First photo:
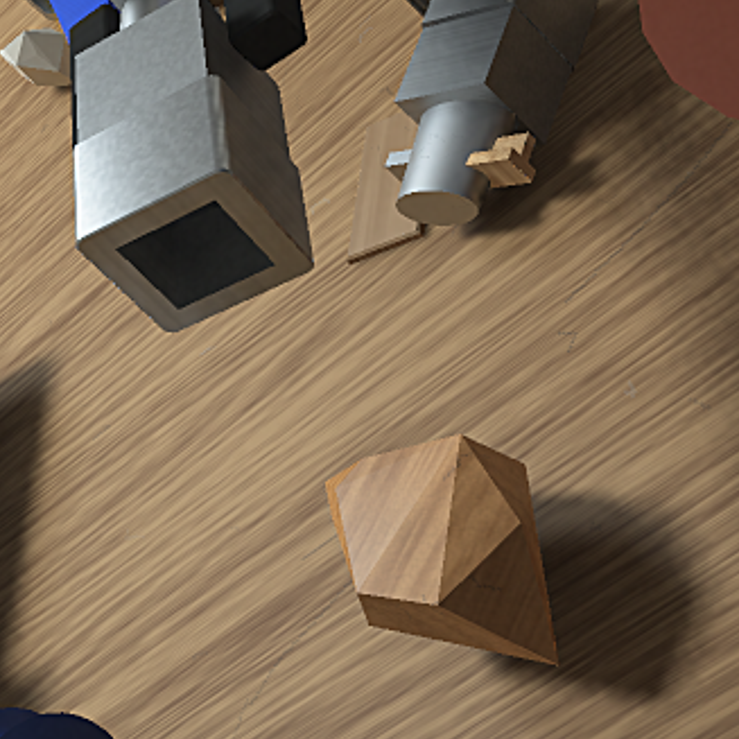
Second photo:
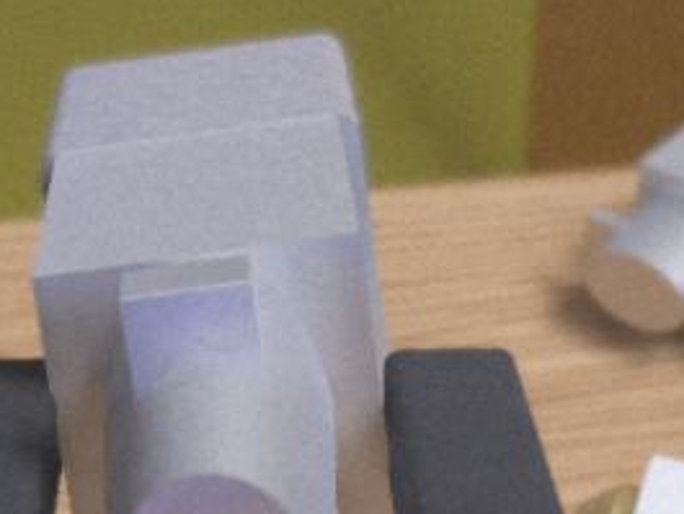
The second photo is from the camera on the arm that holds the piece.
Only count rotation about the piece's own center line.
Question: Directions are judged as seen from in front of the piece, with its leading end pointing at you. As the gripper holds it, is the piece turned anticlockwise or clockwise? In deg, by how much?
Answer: Clockwise, 7°
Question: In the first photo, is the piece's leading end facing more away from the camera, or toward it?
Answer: Toward
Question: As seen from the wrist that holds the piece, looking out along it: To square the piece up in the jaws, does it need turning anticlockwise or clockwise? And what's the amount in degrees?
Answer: Clockwise, 7°
